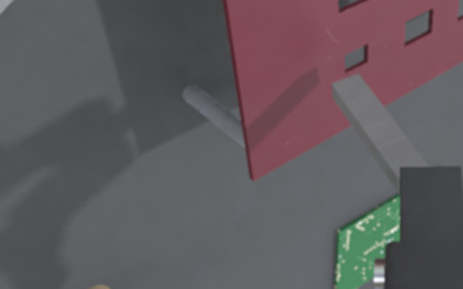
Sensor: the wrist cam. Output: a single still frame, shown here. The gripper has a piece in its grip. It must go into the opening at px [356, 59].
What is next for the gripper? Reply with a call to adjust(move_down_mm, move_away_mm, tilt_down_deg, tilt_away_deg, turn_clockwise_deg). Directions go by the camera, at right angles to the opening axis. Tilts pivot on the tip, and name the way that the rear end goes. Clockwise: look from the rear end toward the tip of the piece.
adjust(-7.1, 10.2, -15, 7, 6)

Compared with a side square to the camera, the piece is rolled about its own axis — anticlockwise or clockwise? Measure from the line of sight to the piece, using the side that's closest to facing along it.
clockwise

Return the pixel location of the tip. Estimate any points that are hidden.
[345, 86]

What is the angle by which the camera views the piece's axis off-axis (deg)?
47°

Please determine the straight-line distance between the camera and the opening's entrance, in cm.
18.2 cm

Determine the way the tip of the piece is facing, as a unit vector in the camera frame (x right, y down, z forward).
[-0.48, -0.64, 0.60]

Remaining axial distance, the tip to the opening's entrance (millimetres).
9.7 mm

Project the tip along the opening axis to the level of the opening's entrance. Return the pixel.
[319, 69]

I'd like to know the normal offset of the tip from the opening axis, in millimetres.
12.5 mm
